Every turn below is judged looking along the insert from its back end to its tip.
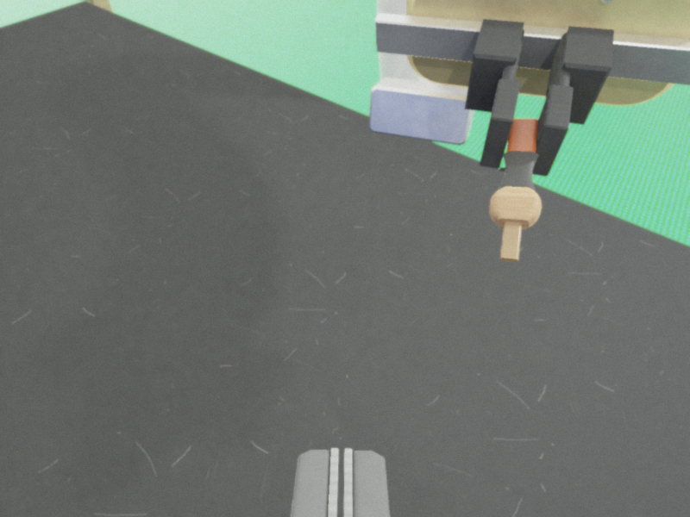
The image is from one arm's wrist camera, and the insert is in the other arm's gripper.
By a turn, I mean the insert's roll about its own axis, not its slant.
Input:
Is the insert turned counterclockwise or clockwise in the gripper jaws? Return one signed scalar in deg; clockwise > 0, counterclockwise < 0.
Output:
8.4
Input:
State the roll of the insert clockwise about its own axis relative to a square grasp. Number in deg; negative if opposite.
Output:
8.4
